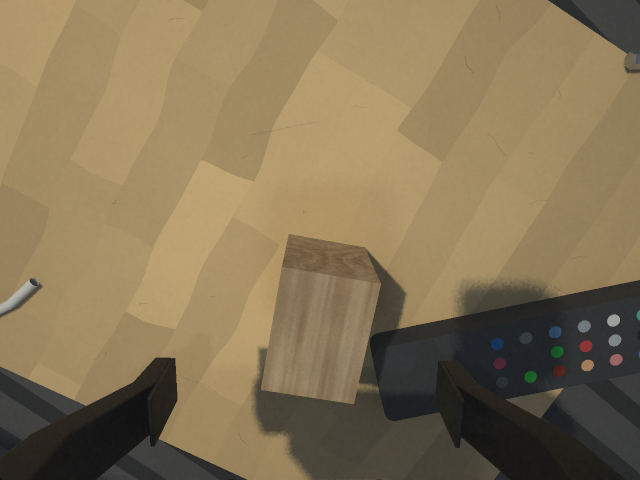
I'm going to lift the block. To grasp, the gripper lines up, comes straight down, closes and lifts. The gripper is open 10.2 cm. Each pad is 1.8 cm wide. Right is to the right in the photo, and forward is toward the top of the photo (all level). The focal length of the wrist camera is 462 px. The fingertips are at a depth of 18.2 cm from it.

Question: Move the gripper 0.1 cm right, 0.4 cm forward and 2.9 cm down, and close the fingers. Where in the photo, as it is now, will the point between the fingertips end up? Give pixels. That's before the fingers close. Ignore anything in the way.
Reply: [310, 337]

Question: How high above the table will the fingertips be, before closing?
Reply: 5.7 cm

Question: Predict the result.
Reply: It's held firmly, and lifts cleanly.

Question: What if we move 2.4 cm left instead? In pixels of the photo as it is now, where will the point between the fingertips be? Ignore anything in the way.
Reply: [245, 380]

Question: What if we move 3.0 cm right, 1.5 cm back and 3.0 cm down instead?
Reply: [372, 375]
